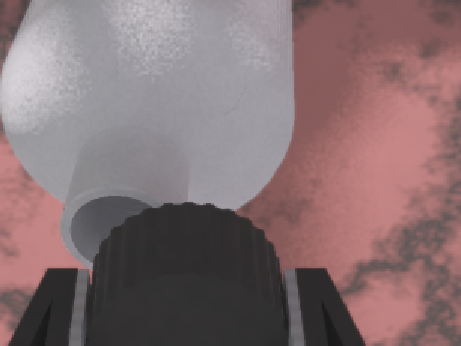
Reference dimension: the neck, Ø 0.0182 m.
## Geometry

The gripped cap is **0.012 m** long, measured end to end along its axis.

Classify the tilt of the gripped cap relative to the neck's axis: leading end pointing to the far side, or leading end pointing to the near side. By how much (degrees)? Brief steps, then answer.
If it were straight, the gripped cap would be seen about 47° from end-on
It's seen about 46° from end-on
Its rear end leans 47 - 46 = 1° to the near side, so its leading end points to the far side
=> Far side, 1°
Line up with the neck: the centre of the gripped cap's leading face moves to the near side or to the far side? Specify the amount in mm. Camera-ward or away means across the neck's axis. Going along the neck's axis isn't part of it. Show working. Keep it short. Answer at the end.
Leading end at (186, 274), neck at (120, 234)
Gap along the axis ≈ 10.7 mm
Pushed straight on, it lands at (192, 215)
Its miss has a component of 30.5 px to the near side
Scale that way ≈ 5.19 px/mm
Offset = 30.5 / 5.19 = 5.9 mm
=> Far side, 5.9 mm
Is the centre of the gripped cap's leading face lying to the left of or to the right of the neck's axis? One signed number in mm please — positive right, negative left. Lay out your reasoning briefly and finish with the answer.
Leading end at (186, 274), neck at (120, 234)
Gap along the axis ≈ 10.7 mm
Pushed straight on, it lands at (192, 215)
Its miss has a component of 68.4 px right
Scale that way ≈ 6.95 px/mm
Offset = 68.4 / 6.95 = 9.8 mm
=> +9.8
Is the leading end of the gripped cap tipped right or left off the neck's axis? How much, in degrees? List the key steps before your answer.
Leading end at (186, 274)
10 mm back along its center line: (187, 337)
If it were straight, that would be at (179, 338)
The difference has a component of 7.6 px right
At about 8.16 px/mm, that's 7.6 / 8.16 = 0.9 mm
Its rear end leans asin(0.9 / 10) = 5° that way, so its leading end points left
=> Left, 5°
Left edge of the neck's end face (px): (59, 224)
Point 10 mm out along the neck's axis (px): (109, 290)
